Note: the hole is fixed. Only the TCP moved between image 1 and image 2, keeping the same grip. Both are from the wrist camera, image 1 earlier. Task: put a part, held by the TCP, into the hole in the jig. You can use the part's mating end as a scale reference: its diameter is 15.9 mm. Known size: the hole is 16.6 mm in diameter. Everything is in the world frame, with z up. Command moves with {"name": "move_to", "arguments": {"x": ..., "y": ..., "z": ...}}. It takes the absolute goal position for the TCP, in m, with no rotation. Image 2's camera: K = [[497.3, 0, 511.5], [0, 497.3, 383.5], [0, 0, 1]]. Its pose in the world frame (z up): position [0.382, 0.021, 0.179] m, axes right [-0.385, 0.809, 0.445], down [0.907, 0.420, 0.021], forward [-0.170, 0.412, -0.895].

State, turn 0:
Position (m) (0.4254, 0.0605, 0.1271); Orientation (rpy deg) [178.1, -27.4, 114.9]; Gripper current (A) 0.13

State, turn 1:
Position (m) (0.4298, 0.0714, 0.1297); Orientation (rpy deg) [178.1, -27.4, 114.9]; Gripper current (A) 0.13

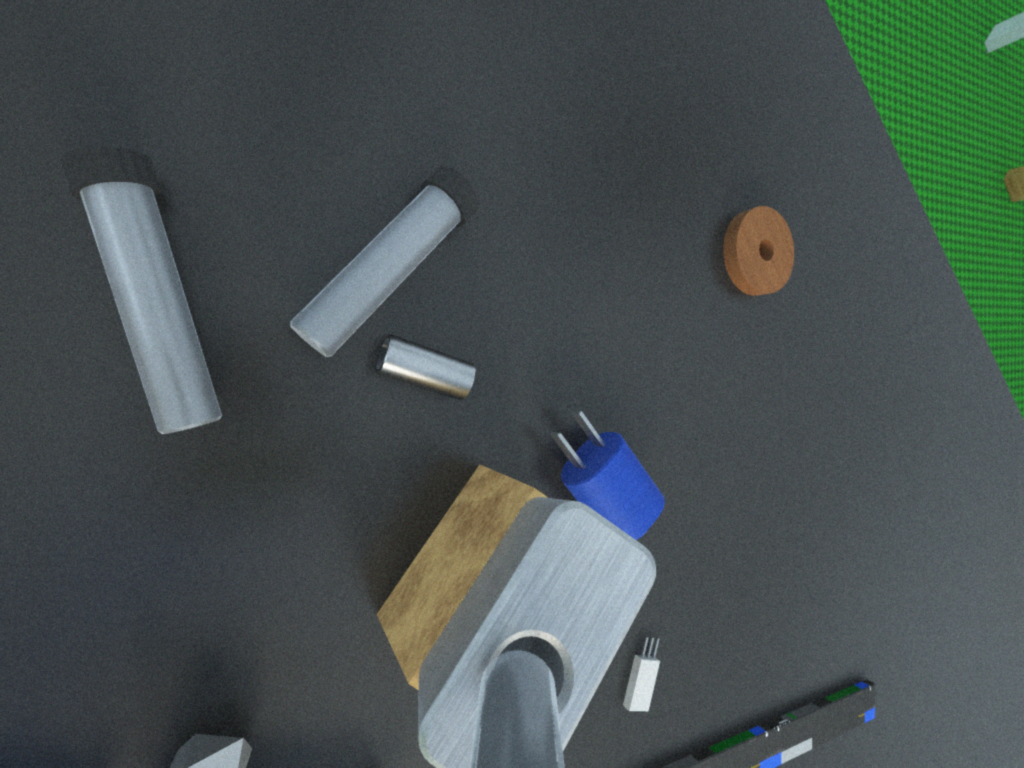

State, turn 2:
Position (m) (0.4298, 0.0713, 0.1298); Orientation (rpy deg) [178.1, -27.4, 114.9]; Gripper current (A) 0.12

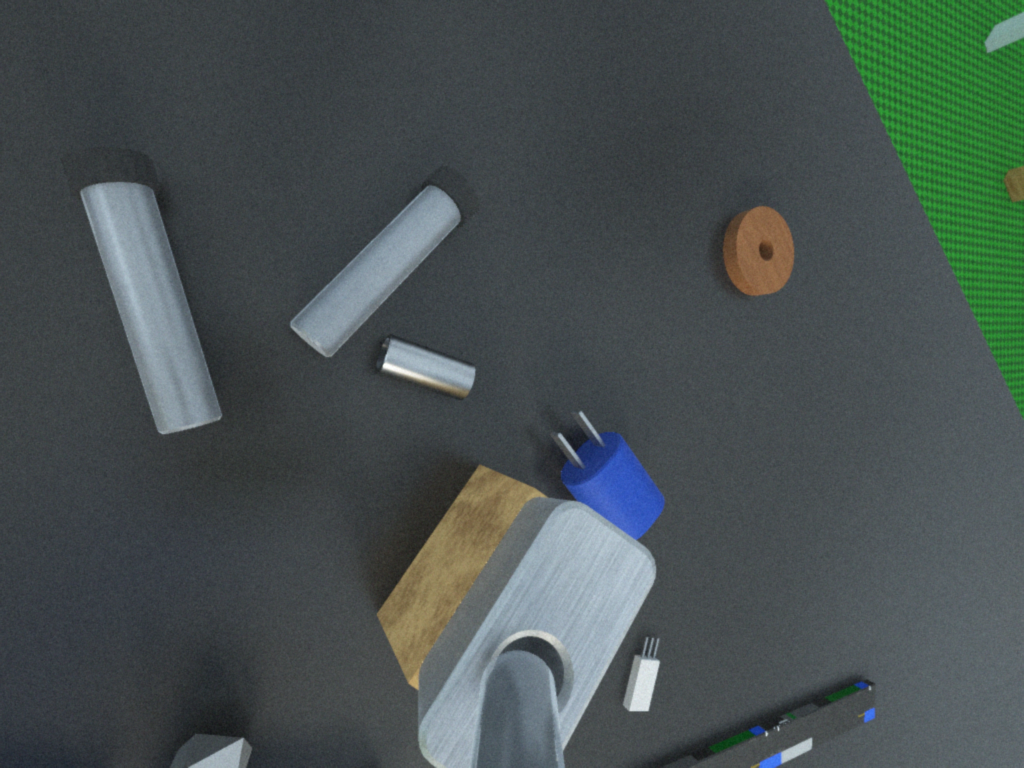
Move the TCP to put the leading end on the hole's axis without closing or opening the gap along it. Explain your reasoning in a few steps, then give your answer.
Now at (0.4298, 0.0713, 0.1298)
Move by (-0.0013, 0.0031, 0.0010)
x: 0.4298 - 0.0013 = 0.4285
y: 0.0713 + 0.0031 = 0.0744
z: 0.1298 + 0.0010 = 0.1308
So: {"name": "move_to", "arguments": {"x": 0.4285, "y": 0.0744, "z": 0.1308}}

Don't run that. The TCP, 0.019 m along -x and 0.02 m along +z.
{"name": "move_to", "arguments": {"x": 0.4108, "y": 0.0713, "z": 0.1498}}

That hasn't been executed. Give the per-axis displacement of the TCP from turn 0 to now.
(0.0044, 0.0108, 0.0027)
